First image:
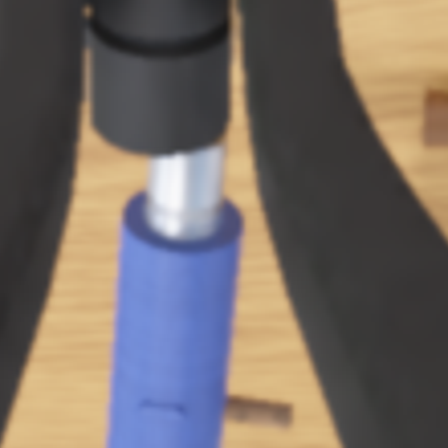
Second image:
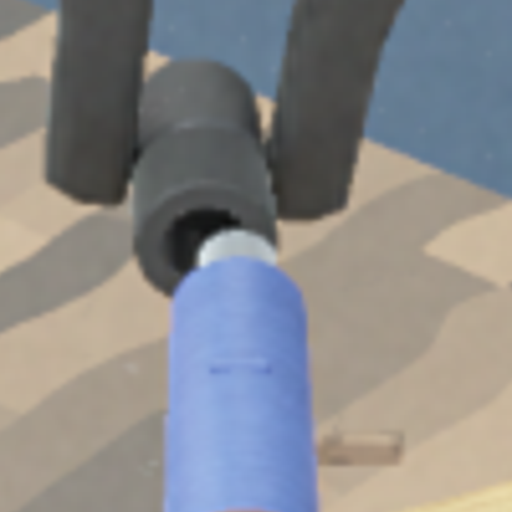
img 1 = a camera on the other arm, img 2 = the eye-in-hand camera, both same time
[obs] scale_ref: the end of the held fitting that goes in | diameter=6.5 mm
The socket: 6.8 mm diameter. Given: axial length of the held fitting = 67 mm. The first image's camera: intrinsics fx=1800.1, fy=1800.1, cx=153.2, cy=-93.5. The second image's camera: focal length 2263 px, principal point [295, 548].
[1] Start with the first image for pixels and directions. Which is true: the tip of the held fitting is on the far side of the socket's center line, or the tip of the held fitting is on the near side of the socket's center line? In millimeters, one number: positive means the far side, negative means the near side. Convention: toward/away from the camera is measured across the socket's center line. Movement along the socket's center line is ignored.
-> 0.6

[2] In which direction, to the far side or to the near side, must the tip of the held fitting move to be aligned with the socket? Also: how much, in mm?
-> Near side, 0.6 mm

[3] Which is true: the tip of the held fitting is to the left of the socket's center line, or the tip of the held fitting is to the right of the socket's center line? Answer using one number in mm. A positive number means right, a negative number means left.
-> 2.5

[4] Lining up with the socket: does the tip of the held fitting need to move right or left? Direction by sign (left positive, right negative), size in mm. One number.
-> 2.5

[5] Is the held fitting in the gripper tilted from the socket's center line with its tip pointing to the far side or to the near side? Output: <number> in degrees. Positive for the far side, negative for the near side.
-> 3

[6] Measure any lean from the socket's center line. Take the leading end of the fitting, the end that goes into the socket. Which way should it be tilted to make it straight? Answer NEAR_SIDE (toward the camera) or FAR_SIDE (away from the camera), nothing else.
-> NEAR_SIDE

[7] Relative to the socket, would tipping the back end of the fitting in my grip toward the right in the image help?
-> Yes

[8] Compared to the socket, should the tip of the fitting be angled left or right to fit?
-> Left.
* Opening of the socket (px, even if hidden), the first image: [160, 119]
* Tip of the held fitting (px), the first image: [190, 131]
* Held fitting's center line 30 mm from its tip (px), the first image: [166, 417]
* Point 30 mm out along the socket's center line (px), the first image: [158, 398]
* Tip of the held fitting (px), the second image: [237, 265]
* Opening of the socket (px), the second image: [206, 247]
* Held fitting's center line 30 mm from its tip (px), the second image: [241, 467]
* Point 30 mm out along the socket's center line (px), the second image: [228, 464]
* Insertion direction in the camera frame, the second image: [-0.08, -0.61, 0.79]
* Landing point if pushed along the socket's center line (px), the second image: [236, 255]
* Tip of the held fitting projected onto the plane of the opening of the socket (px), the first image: [190, 116]
